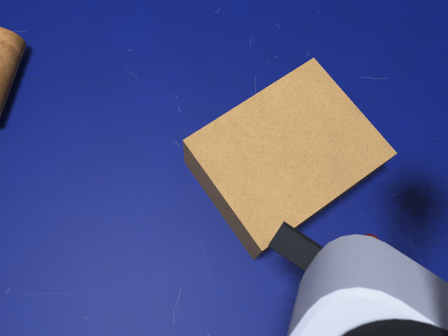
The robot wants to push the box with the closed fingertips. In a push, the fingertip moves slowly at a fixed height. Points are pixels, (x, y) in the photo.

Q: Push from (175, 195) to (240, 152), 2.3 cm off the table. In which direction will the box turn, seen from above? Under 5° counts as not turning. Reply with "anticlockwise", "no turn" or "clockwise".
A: clockwise
